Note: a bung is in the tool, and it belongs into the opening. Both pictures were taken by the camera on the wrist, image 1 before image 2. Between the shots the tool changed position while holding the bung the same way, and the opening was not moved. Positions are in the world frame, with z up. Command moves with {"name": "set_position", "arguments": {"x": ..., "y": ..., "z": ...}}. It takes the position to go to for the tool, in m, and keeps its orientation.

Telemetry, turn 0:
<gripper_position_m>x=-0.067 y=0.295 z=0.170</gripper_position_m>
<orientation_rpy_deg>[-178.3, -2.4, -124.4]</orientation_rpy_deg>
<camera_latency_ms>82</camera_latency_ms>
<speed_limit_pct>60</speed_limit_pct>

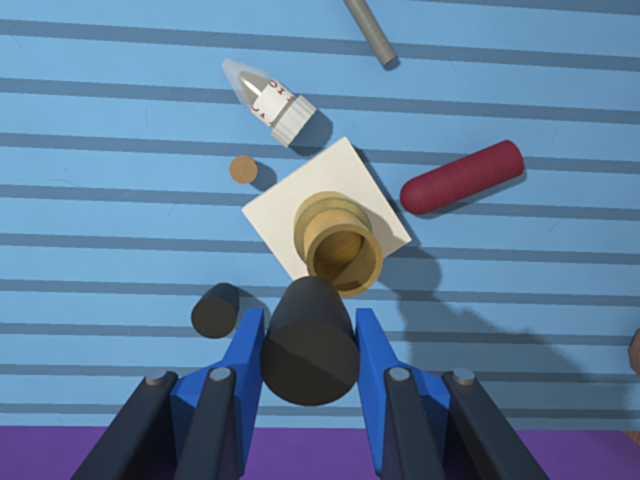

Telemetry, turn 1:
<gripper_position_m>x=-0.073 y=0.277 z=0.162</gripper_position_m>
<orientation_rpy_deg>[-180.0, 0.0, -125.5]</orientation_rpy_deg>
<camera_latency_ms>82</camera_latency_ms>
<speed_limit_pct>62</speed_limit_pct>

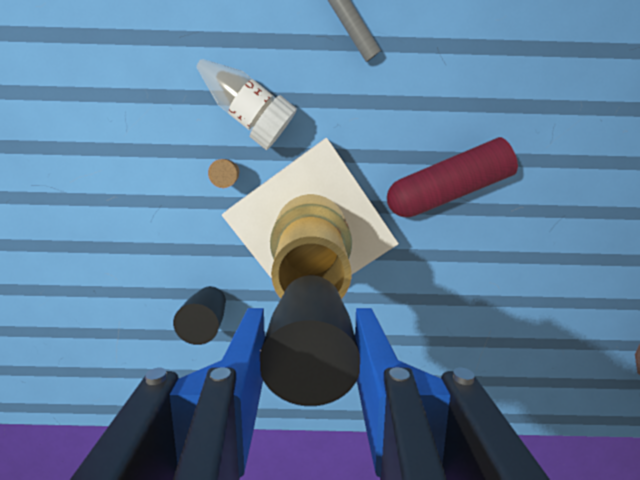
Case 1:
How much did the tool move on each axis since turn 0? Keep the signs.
x=-0.006 y=-0.018 z=-0.008
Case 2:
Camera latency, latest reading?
82 ms
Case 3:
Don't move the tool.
{"name": "set_position", "arguments": {"x": -0.073, "y": 0.277, "z": 0.162}}
